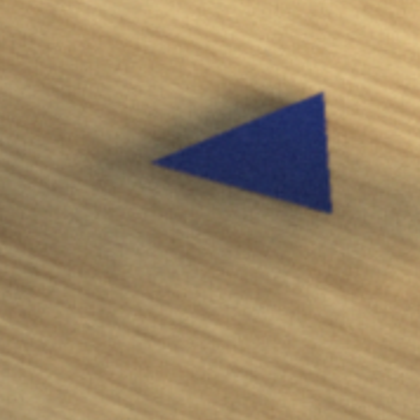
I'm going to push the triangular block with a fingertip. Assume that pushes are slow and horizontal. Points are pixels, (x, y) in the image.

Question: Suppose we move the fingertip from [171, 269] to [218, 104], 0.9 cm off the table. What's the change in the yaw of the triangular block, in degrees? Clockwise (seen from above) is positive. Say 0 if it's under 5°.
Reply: 53
